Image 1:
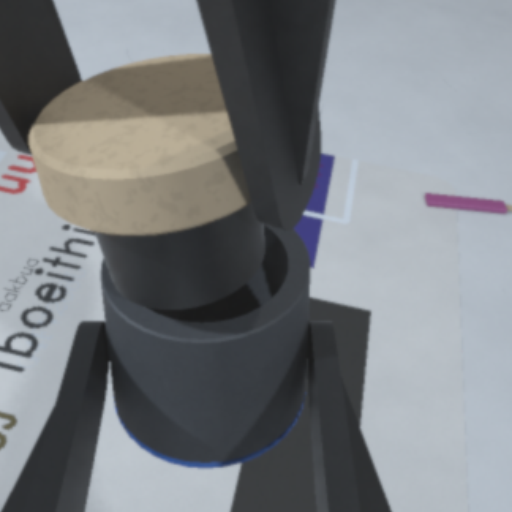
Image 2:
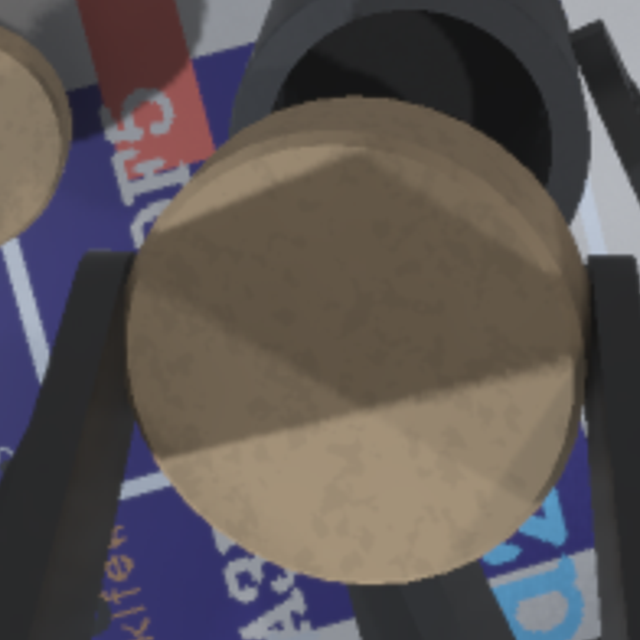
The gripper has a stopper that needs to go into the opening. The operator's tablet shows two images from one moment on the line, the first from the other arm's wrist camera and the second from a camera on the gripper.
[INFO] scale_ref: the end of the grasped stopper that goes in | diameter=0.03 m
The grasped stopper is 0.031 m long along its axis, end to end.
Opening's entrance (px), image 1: (206, 261)
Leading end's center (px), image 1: (188, 257)
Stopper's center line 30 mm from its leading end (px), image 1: (158, 107)
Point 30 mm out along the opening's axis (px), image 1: (201, 125)
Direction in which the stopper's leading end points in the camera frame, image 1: [0.14, 0.91, 0.40]
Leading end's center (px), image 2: (408, 231)
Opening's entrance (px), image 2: (409, 148)
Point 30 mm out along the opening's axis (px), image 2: (400, 266)
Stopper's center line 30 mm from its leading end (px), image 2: (346, 363)
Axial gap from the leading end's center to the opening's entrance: 6.3 mm
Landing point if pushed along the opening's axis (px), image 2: (410, 207)
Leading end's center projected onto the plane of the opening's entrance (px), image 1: (189, 284)
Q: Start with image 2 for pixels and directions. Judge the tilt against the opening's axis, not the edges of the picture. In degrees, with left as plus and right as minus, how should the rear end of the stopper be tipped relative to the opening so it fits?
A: -9°
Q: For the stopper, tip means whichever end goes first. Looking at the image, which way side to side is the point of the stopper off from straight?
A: Right
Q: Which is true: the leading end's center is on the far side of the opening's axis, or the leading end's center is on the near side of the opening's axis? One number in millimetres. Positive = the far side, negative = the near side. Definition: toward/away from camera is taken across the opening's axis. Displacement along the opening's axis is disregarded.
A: 6.7
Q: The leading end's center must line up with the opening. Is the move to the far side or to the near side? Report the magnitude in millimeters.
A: Near side, 6.7 mm
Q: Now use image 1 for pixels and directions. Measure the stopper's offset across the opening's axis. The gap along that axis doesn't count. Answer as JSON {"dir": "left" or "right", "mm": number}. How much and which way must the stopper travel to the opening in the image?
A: {"dir": "right", "mm": 3.2}
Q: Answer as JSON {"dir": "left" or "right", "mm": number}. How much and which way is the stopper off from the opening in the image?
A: {"dir": "left", "mm": 3.2}
